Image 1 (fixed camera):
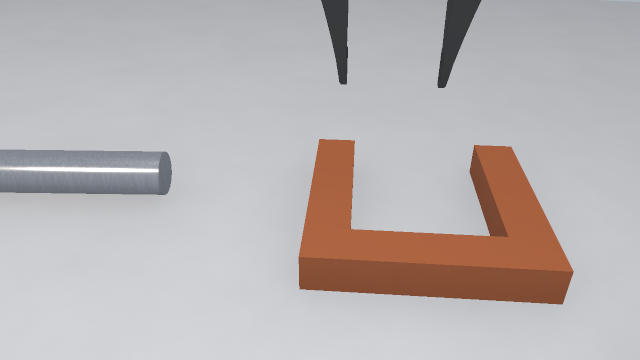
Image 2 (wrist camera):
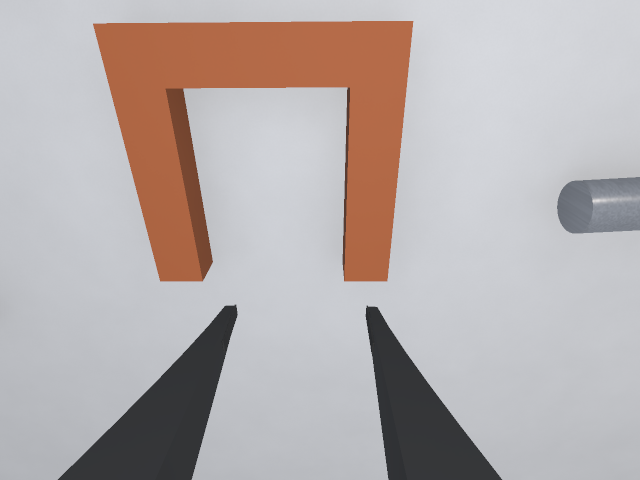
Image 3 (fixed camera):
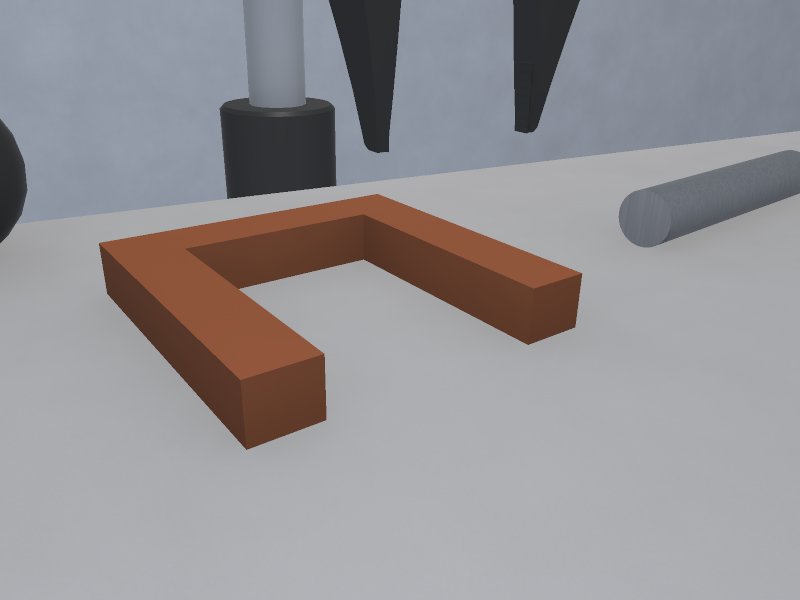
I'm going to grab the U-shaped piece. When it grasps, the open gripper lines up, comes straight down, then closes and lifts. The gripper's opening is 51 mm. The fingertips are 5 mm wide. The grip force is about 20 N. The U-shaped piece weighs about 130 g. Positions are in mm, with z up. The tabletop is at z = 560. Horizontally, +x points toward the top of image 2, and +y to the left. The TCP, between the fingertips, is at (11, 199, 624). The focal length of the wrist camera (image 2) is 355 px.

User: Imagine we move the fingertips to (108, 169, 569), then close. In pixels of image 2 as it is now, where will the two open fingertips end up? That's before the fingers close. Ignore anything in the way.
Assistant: (315, 34) and (440, 34)

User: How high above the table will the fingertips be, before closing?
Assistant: 9 mm

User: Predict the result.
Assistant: A finger hits the U-shaped piece on the way in.

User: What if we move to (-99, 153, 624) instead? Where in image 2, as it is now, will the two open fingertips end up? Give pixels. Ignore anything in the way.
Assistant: (344, 471) and (439, 472)

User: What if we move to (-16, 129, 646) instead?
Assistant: (420, 406) and (556, 407)

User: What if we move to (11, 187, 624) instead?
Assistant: (267, 309) and (396, 311)

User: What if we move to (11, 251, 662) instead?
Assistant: (42, 386) and (209, 388)

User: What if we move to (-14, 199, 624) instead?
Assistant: (243, 356) and (362, 358)

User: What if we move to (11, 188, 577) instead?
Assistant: (279, 250) and (378, 251)
